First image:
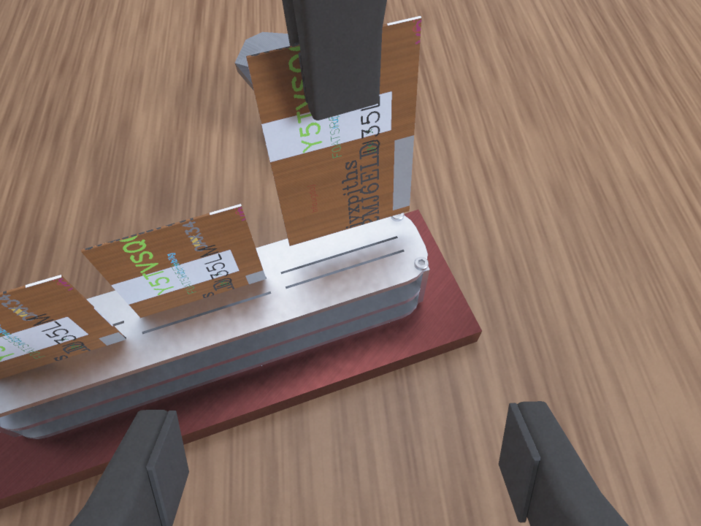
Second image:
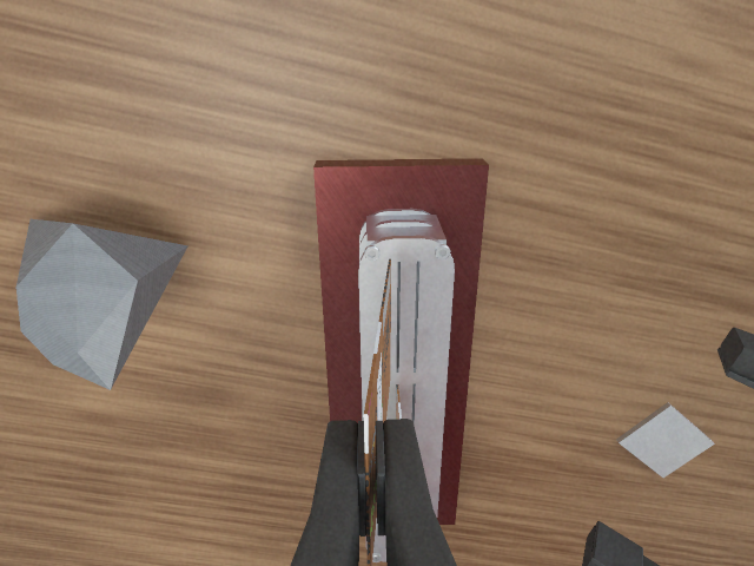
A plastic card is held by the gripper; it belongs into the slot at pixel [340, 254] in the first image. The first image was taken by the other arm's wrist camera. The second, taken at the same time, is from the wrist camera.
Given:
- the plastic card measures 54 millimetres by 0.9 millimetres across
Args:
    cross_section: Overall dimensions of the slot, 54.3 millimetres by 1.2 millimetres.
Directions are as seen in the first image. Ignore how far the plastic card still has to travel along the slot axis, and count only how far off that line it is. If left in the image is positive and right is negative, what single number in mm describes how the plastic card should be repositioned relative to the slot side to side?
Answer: +5.1 mm
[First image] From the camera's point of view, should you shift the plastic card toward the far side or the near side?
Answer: The near side
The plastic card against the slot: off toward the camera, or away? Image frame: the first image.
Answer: away
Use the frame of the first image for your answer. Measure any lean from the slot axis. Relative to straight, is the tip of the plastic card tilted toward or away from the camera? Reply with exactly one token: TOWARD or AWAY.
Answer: TOWARD
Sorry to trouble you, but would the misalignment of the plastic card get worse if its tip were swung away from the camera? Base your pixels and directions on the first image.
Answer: No
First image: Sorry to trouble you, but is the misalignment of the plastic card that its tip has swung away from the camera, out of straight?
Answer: No
